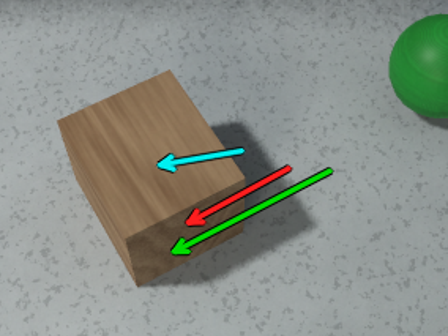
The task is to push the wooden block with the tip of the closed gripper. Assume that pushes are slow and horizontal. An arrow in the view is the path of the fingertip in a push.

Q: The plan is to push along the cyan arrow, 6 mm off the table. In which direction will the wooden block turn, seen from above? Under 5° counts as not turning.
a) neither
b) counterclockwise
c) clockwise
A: b
